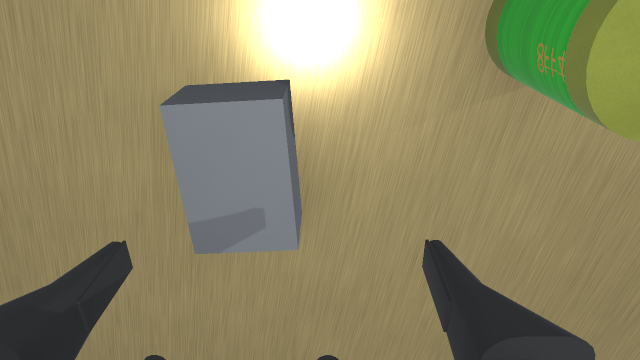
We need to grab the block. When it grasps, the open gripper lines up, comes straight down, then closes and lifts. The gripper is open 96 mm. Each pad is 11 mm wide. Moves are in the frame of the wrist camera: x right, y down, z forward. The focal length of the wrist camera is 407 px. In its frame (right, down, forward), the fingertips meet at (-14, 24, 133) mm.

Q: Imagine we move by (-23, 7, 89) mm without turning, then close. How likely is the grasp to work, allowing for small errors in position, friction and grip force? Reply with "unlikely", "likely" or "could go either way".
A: likely

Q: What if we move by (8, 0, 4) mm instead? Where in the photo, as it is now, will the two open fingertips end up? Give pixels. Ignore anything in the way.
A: (158, 252) and (444, 251)

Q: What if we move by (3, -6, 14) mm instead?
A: (155, 231) and (422, 229)
